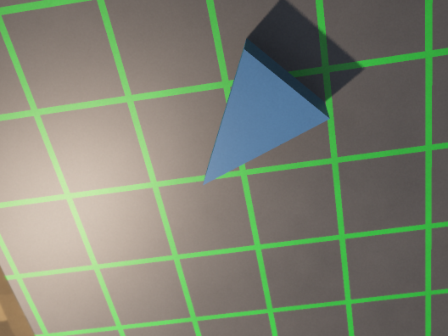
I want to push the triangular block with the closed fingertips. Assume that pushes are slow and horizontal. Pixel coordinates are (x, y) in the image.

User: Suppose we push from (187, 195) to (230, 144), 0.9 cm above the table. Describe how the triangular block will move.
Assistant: It slides along with almost no turn.
